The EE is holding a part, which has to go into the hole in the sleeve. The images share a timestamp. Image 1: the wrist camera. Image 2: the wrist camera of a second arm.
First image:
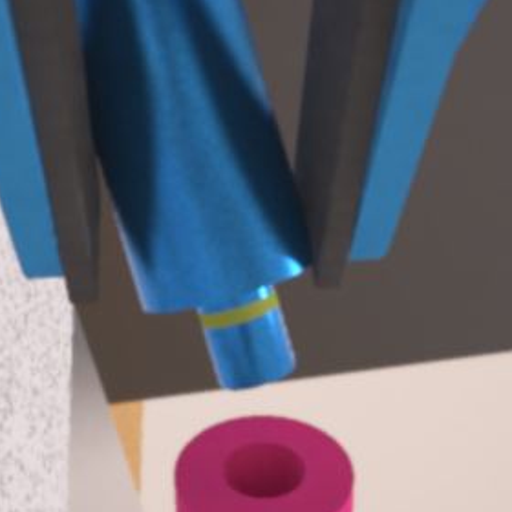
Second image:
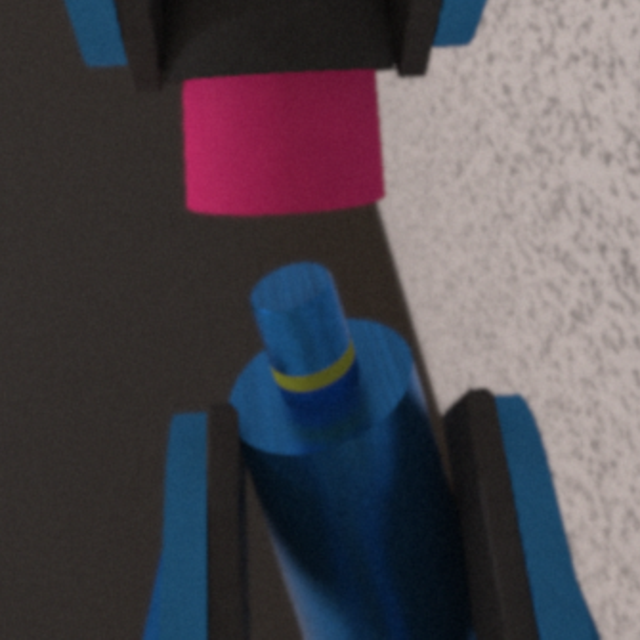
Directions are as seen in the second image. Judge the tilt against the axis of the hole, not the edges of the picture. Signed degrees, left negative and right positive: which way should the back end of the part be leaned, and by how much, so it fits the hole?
-14°
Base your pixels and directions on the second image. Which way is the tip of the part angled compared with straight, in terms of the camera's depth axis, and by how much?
Toward the camera, 18°
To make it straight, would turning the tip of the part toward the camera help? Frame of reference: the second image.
No
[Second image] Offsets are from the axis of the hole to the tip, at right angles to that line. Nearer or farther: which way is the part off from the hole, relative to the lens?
Farther
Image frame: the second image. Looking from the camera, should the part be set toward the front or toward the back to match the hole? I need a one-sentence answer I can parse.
It should be set toward the front.
